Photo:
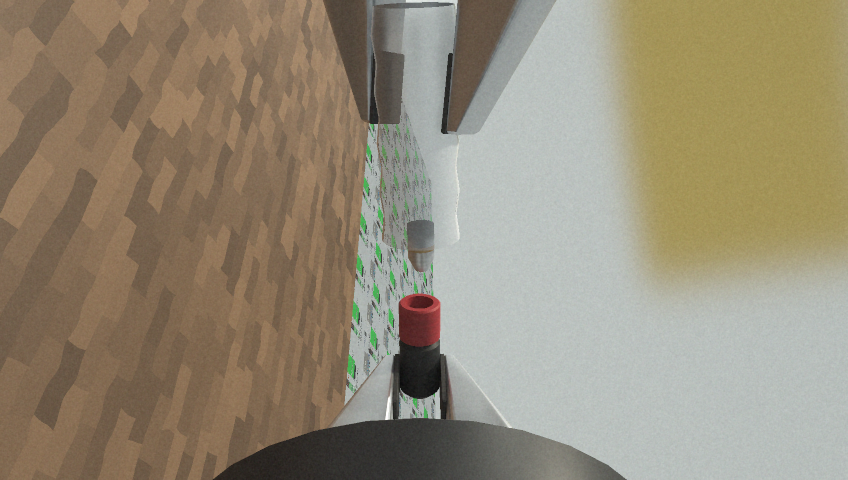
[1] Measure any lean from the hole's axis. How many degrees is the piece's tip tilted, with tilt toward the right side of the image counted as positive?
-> 2°
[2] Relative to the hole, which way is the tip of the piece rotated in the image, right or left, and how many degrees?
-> Right, 2 degrees
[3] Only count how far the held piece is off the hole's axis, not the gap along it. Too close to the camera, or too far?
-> Too far.
